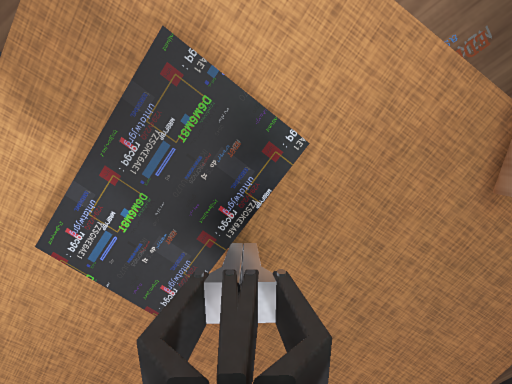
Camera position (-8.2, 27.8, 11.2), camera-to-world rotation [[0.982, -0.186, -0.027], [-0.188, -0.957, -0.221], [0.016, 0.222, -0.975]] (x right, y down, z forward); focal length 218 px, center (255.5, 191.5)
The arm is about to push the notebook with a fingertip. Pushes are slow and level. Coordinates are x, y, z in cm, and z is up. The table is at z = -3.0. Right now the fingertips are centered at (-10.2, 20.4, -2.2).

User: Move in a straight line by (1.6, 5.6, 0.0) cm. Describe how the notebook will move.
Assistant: It slides, and turns counterclockwise by about 20° (seen from above).

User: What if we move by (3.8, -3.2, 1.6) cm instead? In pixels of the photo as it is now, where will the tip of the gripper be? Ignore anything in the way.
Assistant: (311, 306)
